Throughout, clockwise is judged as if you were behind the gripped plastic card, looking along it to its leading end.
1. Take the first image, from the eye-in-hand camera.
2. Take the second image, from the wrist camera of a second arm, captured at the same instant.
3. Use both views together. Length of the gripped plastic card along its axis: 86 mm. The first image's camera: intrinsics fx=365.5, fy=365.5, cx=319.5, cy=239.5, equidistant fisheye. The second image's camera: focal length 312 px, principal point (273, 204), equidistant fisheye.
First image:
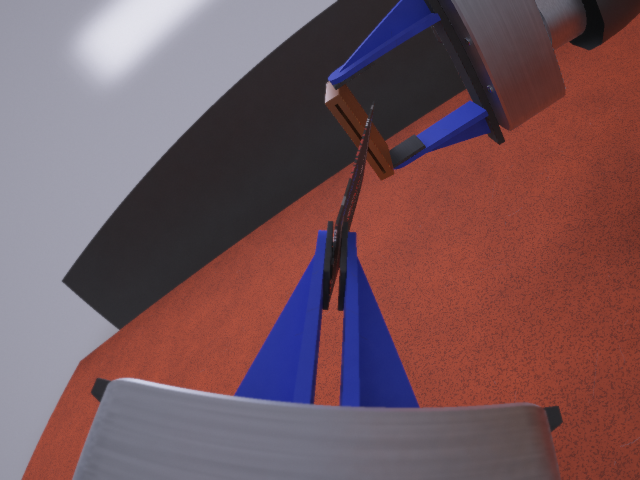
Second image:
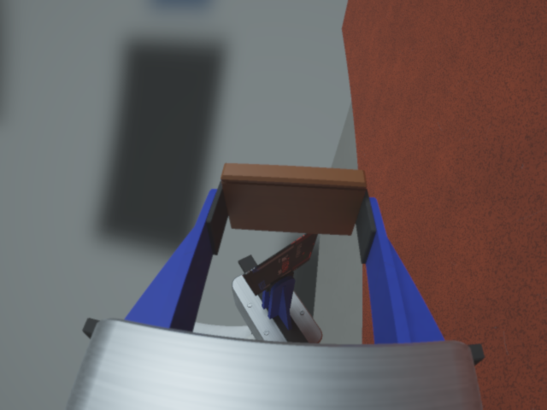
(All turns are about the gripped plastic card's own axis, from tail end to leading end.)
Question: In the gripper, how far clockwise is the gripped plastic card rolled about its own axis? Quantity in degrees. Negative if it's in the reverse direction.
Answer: 2

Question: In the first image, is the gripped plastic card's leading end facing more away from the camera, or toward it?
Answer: away
